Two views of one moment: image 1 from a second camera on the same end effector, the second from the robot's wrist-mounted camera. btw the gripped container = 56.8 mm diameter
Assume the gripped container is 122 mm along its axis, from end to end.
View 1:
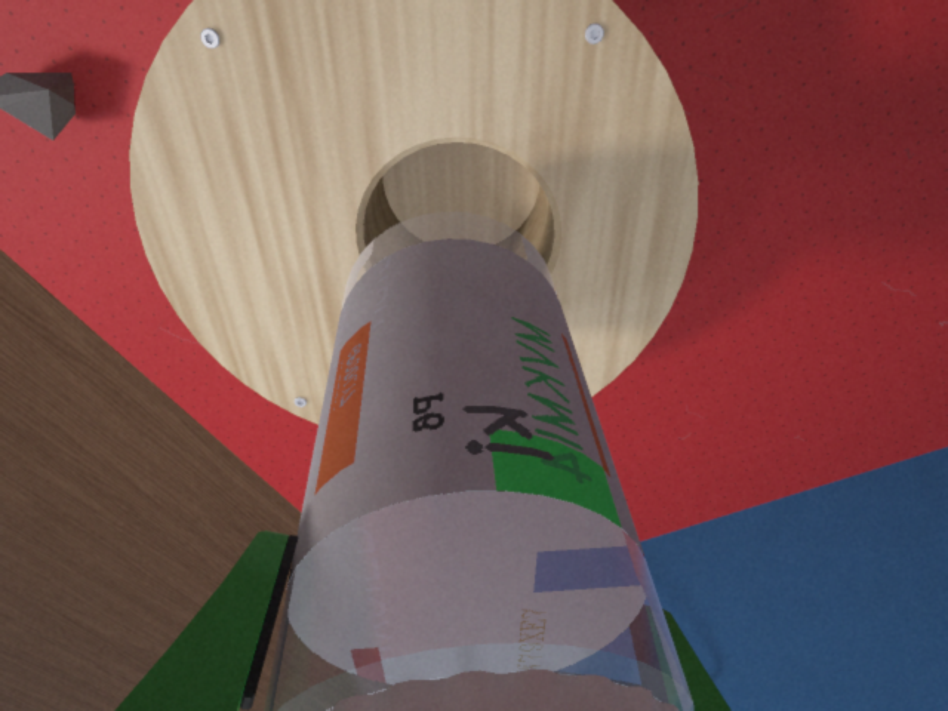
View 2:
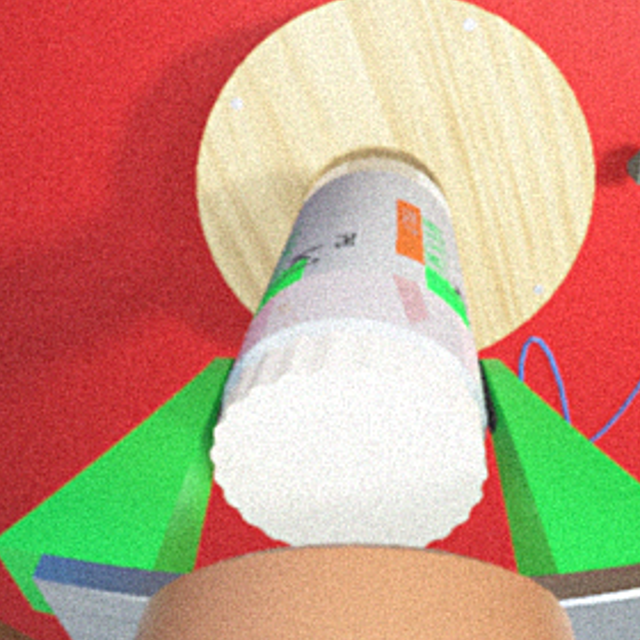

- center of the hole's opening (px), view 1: x=458, y=241
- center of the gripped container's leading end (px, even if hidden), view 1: x=450, y=305
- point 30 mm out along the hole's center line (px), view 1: x=456, y=292
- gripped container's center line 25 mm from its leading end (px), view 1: x=454, y=362
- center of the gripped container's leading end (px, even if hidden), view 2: x=375, y=230
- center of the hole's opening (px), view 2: x=373, y=217
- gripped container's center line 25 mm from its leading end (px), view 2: x=372, y=260
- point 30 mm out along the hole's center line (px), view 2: x=375, y=247
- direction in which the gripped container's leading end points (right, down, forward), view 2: [0.08, -0.46, 0.88]
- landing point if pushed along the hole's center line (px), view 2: x=373, y=204
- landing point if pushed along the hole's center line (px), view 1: x=453, y=257

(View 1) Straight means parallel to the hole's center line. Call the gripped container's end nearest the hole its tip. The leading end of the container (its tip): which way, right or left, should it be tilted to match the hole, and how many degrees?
Right, 3.9°

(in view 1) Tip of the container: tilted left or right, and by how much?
Left by 3.9°

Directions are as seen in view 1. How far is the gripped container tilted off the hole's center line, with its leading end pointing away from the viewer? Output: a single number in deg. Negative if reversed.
-0.3

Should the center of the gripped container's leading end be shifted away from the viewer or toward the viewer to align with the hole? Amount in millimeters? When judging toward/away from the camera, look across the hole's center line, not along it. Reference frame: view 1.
toward, 5.6 mm

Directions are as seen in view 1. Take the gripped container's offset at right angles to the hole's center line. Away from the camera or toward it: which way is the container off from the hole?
away
